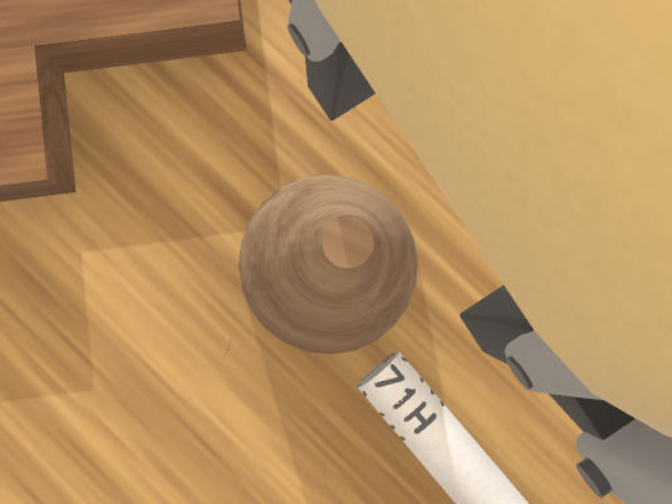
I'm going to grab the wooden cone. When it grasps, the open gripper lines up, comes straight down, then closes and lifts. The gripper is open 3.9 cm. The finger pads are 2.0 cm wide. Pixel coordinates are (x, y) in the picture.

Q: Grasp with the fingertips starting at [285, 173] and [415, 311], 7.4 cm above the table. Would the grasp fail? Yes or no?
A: No
